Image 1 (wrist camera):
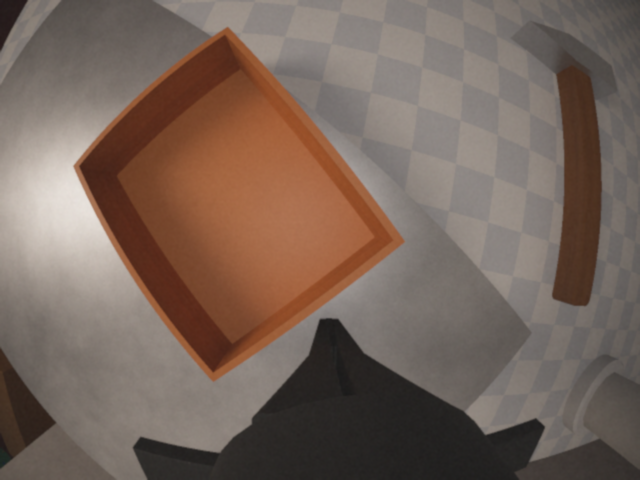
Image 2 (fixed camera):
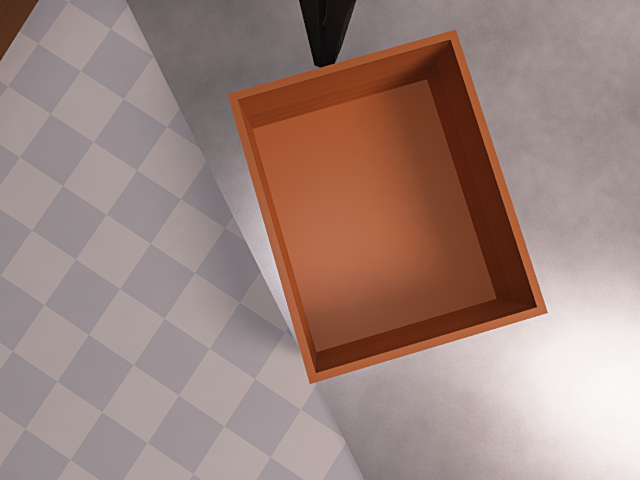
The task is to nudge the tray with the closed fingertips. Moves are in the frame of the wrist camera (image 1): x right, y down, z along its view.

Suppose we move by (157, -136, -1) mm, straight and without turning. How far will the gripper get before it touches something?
All the way

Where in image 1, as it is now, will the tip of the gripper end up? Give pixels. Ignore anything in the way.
(539, 126)

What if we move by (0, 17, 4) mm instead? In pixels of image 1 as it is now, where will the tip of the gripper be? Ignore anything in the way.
(328, 354)
